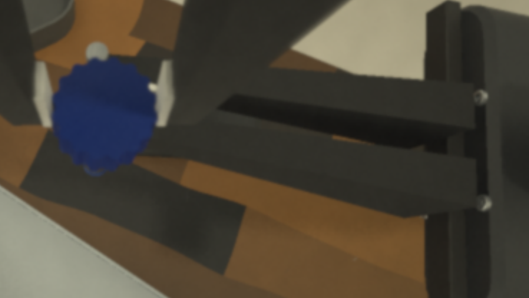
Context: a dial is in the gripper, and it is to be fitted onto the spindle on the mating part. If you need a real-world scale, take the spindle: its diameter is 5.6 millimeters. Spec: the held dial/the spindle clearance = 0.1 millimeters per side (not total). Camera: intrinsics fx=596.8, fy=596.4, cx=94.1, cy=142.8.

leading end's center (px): (101, 123)
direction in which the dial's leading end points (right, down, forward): [-0.04, 0.25, 0.97]
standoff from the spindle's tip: 2.8 mm
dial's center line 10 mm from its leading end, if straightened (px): (102, 111)
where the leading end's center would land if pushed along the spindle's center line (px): (101, 126)

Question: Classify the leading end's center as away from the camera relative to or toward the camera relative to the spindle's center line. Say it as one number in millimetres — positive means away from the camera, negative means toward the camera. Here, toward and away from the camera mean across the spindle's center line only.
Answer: -19.7
